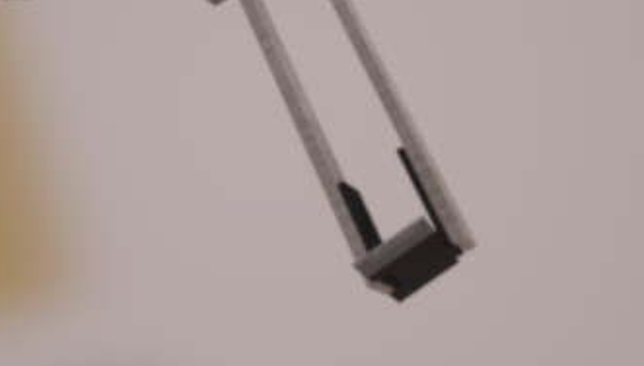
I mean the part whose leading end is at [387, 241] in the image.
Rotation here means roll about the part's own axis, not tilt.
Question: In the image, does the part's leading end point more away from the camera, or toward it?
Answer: toward
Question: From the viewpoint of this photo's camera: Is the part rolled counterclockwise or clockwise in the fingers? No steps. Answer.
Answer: counterclockwise
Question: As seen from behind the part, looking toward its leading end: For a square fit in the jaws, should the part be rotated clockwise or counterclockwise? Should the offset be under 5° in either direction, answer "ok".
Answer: counterclockwise
